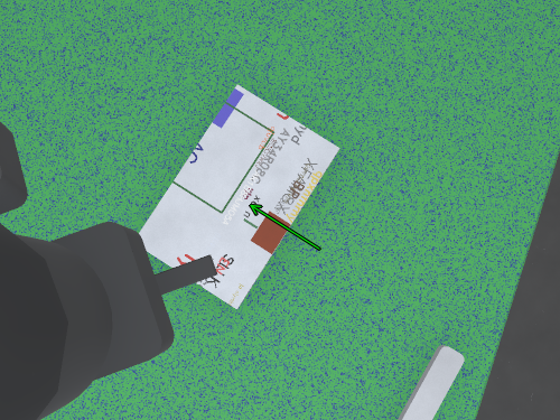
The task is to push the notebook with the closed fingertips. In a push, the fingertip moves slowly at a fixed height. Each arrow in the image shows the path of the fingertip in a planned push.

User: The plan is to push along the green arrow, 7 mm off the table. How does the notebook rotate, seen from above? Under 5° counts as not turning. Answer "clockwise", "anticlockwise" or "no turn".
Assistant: no turn
